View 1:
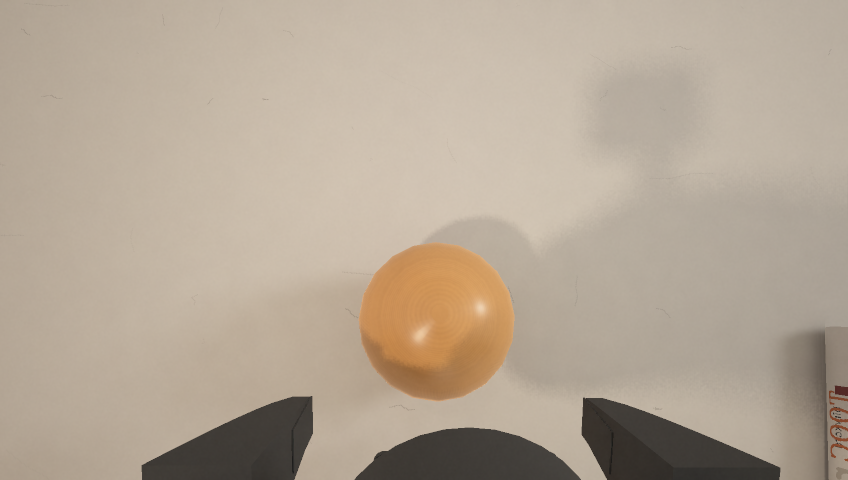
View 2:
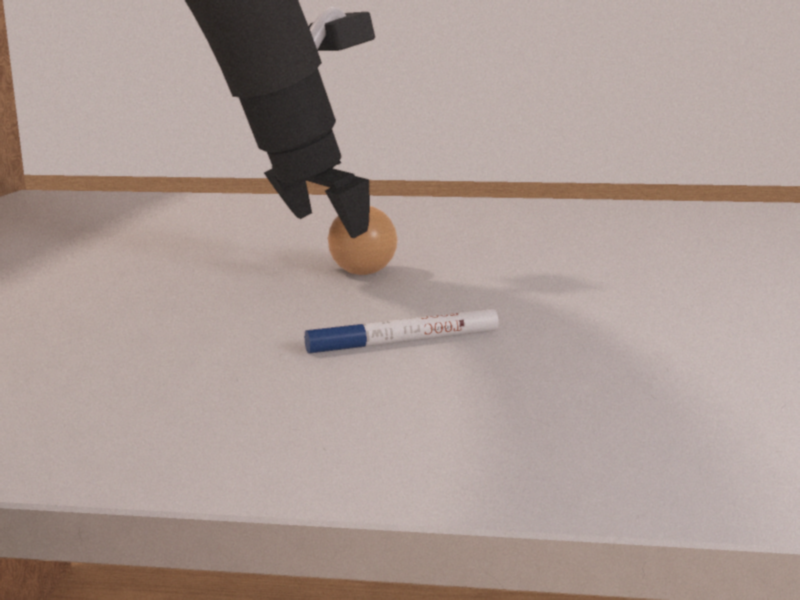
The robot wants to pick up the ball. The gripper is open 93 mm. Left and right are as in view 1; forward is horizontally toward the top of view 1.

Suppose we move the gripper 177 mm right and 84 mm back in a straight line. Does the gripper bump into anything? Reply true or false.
false
